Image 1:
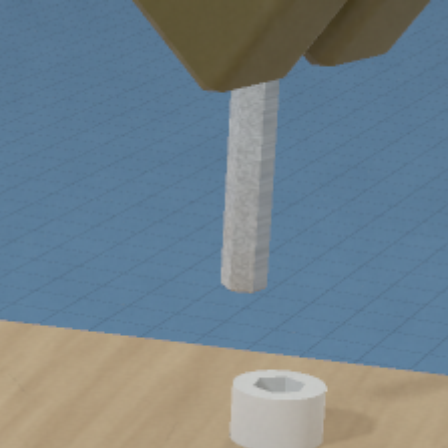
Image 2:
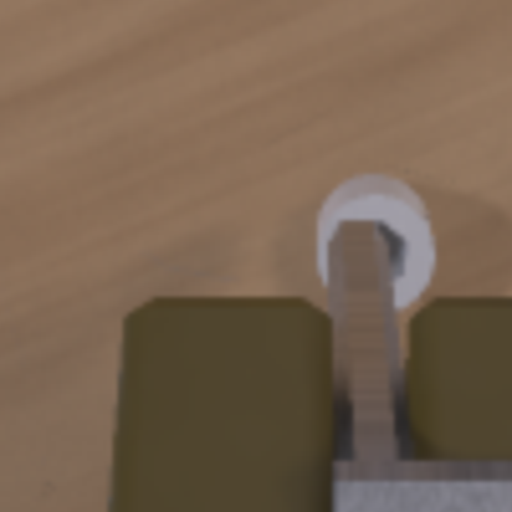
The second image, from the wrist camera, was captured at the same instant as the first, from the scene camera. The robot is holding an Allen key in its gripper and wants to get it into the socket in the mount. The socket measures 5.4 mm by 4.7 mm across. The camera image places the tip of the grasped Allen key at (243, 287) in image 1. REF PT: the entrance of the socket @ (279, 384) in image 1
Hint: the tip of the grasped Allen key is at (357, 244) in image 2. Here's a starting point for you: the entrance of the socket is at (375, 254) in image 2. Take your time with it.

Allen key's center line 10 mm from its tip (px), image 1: (249, 186)
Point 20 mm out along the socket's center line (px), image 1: (292, 184)
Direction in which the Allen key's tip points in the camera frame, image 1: [-0.03, 0.92, 0.40]
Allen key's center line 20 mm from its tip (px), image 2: (365, 347)
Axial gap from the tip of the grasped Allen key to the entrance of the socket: 9.5 mm
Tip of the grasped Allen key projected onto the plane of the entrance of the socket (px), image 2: (354, 205)
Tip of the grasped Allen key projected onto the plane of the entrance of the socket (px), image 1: (238, 379)
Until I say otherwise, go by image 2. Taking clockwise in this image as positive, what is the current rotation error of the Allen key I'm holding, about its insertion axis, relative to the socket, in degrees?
+22°
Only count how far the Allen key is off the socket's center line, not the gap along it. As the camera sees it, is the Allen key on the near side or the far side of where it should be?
the near side
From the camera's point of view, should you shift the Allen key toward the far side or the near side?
The far side
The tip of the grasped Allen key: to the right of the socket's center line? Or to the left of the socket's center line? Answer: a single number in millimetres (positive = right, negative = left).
-1.3
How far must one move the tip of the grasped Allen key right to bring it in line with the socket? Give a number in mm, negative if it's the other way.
+1.3
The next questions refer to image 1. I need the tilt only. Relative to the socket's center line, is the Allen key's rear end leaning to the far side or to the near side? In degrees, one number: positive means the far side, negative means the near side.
0
